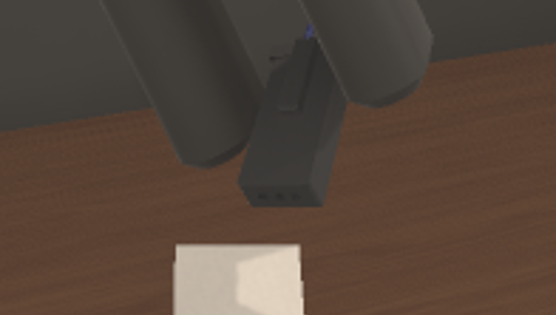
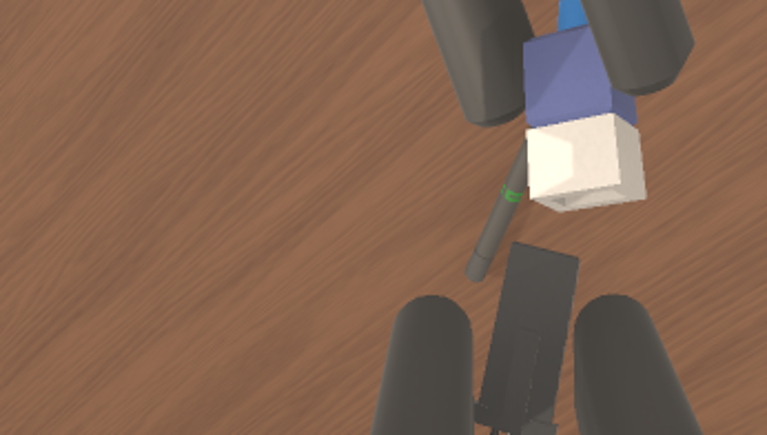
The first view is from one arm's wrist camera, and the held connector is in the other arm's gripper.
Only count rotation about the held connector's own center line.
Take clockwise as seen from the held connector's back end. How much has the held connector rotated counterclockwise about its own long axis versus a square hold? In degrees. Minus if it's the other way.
7
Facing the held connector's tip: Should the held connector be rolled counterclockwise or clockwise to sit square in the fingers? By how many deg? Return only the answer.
counterclockwise, 7 deg
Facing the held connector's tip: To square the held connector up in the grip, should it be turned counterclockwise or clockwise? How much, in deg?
counterclockwise, 7 deg
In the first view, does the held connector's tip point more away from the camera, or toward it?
toward
